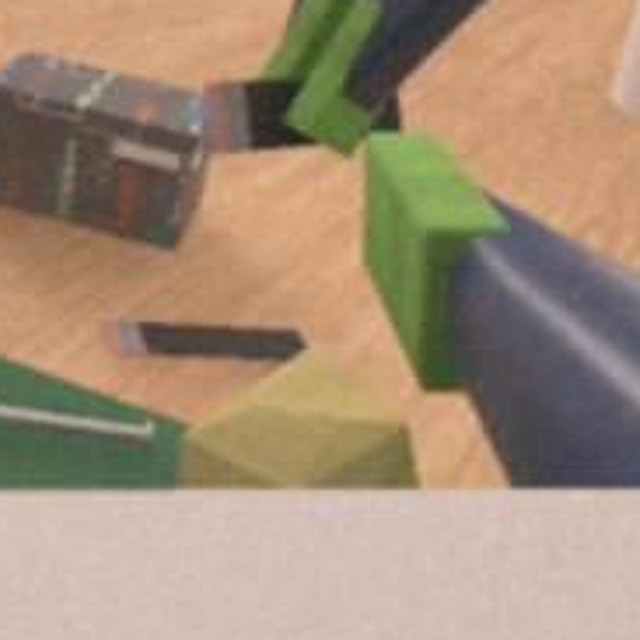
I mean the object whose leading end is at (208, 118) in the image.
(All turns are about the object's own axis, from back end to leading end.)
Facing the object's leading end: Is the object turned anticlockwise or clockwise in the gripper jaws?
anticlockwise
